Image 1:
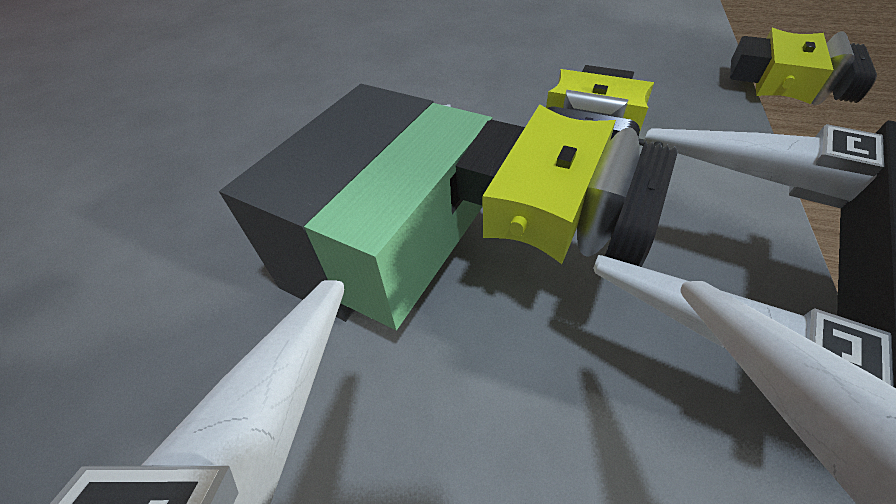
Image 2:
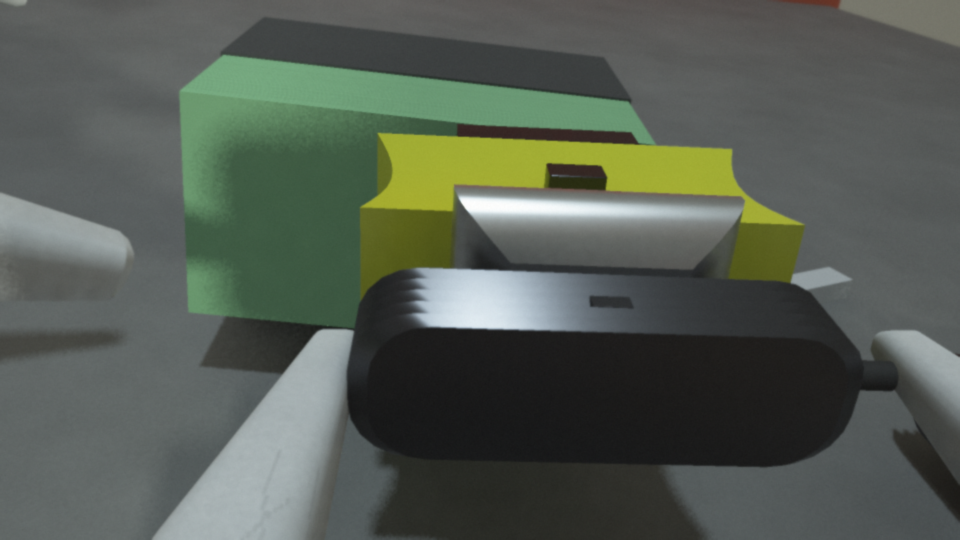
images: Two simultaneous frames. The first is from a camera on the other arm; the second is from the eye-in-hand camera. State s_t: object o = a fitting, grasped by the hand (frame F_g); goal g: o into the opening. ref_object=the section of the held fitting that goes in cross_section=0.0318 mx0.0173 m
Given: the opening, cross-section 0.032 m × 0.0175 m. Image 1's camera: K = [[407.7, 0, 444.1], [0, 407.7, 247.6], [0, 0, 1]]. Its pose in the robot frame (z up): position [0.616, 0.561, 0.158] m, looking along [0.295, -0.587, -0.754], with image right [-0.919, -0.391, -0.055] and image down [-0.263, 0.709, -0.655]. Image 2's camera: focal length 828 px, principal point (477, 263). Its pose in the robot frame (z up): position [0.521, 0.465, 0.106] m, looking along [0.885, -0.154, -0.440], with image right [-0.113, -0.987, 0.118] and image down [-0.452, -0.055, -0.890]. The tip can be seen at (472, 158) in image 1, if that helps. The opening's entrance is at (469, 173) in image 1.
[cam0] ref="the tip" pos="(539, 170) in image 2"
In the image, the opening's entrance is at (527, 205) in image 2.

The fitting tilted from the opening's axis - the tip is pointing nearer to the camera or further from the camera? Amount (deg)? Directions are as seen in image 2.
0 degrees
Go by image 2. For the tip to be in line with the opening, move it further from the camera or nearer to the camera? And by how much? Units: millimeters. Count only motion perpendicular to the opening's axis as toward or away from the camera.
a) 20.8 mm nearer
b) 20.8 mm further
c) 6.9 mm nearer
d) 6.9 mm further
d
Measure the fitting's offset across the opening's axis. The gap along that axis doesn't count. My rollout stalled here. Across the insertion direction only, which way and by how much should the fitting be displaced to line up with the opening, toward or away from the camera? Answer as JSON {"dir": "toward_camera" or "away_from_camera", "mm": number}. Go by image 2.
{"dir": "away_from_camera", "mm": 6.9}
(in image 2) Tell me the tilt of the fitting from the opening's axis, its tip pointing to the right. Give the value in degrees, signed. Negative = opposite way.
-1
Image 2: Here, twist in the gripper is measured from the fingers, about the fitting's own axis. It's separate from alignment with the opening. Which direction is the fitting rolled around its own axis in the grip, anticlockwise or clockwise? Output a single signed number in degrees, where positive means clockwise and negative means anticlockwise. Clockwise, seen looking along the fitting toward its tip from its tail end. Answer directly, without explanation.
3
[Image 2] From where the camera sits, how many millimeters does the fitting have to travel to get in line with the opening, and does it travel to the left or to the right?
3.6 mm, to the left
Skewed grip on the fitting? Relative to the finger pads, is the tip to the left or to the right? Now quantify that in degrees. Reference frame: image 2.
2 degrees left
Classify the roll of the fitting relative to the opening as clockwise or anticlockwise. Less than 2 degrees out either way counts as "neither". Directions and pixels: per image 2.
anticlockwise
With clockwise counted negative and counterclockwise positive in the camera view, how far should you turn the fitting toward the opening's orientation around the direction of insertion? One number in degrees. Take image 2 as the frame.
-3°
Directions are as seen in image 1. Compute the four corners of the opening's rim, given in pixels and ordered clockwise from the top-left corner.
(486, 136), (485, 168), (452, 212), (451, 179)
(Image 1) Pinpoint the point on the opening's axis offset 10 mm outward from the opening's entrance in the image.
(491, 180)
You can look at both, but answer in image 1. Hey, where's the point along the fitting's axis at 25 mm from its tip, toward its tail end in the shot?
(530, 173)
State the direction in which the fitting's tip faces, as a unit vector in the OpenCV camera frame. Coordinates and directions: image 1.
[-0.89, -0.32, 0.34]
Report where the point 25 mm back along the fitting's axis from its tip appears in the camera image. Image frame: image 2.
(555, 224)
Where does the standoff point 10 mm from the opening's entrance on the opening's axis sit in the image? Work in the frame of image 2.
(530, 226)
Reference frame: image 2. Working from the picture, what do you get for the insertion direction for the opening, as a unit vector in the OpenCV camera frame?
[-0.01, -0.44, 0.90]
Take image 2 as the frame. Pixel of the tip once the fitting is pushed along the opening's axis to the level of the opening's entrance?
(539, 168)
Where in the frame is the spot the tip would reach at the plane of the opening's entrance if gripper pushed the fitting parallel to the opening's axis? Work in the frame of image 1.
(470, 157)
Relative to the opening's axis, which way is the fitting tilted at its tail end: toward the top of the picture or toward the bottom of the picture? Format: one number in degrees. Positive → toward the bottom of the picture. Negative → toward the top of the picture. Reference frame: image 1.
-1
